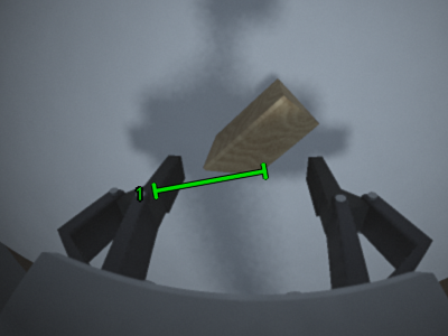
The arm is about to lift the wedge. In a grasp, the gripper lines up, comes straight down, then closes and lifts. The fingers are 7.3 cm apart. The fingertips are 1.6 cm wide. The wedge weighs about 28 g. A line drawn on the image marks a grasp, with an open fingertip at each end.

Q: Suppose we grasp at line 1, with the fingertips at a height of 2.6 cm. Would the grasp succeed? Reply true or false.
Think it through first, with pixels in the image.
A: Open fingertips: [155, 191] and [264, 171]
Way in: clear.
The fingers overlap it by 0.4 cm from their tips.
They only catch its edge, so the first finger pushes it aside.
Answer: false
